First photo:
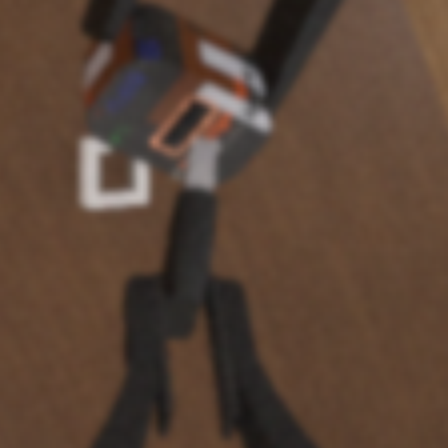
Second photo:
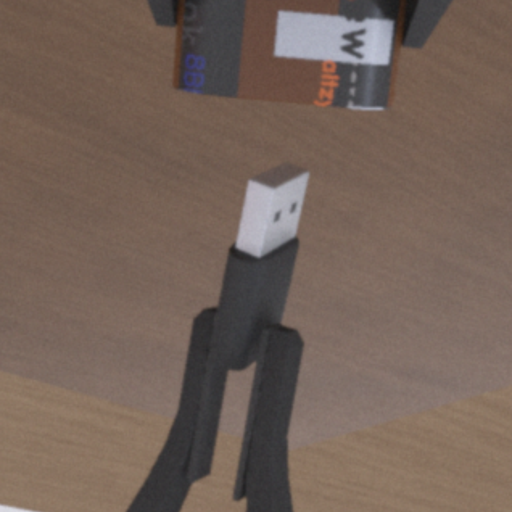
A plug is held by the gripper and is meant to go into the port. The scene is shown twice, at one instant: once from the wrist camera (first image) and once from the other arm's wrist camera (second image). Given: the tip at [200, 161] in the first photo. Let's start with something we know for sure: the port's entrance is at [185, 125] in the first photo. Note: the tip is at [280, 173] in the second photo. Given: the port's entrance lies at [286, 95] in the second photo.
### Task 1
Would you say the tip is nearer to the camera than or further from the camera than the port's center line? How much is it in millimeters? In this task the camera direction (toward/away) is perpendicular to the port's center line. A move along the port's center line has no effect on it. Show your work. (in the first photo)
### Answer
The first photo: tip at [200, 161], port at [185, 125]
The second photo: tip at [280, 173], port at [286, 95]
Let g be the gap along the axis, d the offset away from the first photo's camera, and s the offset to the right in the first photo
s ≈ 1.7 mm
In the first photo it looks 6.5 mm out along the axis: 0.65 g + 0.76 d - 0.01 s = 6.5
In the second photo it looks 12.1 mm out along the axis: 0.99 g - 0.08 d + 0.07 s = 12.1
Solving: g = 12.0 mm, d = -1.7 mm
Answer: 1.7 mm nearer

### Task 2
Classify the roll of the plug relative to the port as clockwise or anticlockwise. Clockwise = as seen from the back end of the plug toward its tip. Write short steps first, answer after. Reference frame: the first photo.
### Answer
Across its tip, its midline runs from [187, 159] to [212, 163]
Matched to the port, that would run from [189, 155] to [210, 167]
So it's rolled about 27° anticlockwise
Answer: anticlockwise

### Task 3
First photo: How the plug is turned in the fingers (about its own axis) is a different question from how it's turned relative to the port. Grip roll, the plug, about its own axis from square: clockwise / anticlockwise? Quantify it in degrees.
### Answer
1° anticlockwise

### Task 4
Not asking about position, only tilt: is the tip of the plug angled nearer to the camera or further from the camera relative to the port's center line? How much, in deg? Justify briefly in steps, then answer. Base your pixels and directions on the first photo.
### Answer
If it were straight, the plug would be seen about 42° from end-on
It's seen about 47° from end-on
Its back end leans 47 - 42 = 5° further from the camera, so its tip points nearer to the camera
Answer: 5° nearer

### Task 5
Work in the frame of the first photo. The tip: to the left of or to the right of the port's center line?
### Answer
right

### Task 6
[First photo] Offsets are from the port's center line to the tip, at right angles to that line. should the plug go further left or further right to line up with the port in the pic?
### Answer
further left

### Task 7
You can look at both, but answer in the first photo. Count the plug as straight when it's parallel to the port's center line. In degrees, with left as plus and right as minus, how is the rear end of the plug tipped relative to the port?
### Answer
+11°

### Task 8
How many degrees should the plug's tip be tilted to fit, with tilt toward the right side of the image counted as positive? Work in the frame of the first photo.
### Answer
-11°

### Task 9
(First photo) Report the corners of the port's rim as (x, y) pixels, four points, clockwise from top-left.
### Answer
[193, 96], [216, 107], [176, 152], [155, 142]

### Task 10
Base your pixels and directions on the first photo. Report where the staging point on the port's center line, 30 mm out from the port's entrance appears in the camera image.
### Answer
[200, 244]

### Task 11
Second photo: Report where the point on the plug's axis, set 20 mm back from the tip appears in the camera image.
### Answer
[256, 286]

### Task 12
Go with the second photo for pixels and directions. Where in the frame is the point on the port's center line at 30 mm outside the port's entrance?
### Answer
[267, 280]

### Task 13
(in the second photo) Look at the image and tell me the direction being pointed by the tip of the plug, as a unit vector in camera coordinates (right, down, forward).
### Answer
[0.16, -0.90, -0.40]

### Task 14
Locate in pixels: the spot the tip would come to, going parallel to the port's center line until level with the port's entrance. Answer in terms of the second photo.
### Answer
[287, 97]

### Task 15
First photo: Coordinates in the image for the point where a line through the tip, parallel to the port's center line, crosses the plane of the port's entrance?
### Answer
[193, 117]
